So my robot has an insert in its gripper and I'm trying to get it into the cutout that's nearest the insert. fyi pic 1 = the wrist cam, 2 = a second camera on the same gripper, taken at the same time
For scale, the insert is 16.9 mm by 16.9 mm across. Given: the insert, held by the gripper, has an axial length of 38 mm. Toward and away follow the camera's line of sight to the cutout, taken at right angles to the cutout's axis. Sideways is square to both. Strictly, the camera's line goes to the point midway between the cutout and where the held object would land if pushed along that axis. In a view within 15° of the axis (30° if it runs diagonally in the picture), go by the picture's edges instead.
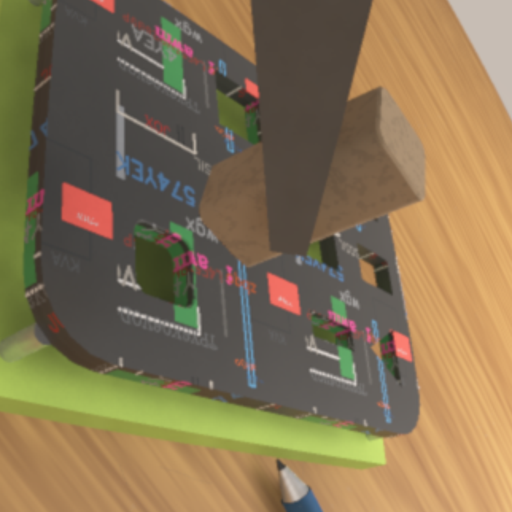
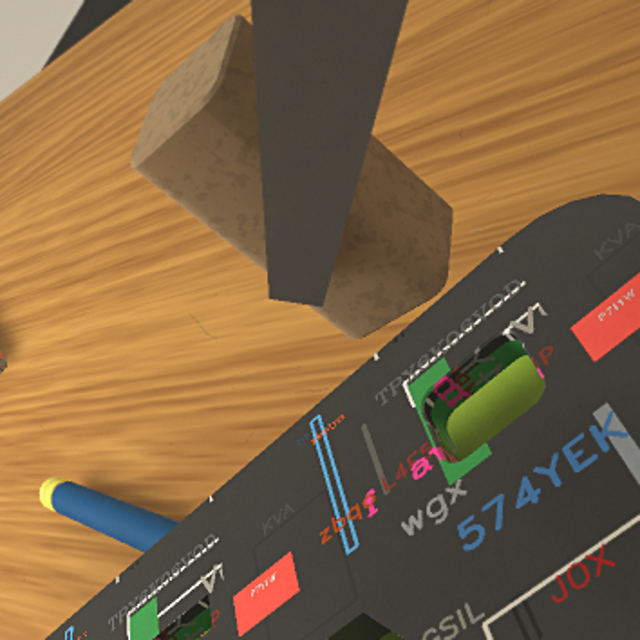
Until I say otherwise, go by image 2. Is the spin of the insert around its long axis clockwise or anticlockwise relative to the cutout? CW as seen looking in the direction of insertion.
Clockwise

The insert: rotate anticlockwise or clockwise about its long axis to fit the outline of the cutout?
Anticlockwise

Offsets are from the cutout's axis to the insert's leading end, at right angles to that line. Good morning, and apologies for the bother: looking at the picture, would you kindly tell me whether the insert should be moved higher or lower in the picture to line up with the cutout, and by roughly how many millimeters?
Lower, by 5.2 mm

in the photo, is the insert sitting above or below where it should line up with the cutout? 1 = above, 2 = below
1

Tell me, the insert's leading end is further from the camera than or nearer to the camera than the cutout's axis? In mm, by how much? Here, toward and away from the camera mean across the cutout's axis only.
Nearer, 1.1 mm

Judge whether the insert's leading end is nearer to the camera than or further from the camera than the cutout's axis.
Nearer

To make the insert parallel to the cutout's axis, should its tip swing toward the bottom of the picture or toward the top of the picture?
Down

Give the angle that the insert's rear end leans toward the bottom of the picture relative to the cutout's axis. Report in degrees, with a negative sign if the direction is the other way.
2
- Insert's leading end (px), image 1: [230, 215]
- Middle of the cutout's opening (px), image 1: [165, 264]
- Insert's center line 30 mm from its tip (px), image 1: [363, 158]
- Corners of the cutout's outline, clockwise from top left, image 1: [135, 217], [190, 241], [194, 310], [137, 290]
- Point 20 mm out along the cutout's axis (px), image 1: [234, 230]
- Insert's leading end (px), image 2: [402, 274]
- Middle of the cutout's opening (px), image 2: [479, 395]
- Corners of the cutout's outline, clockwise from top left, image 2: [417, 399], [508, 324], [549, 390], [448, 469]
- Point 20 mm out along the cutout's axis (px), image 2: [389, 316]
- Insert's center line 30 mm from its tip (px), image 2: [234, 132]
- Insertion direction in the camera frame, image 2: [0.73, 0.52, 0.45]
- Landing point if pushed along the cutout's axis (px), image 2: [508, 371]
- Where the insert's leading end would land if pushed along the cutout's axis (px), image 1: [147, 257]

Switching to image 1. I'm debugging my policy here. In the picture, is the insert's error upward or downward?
Upward
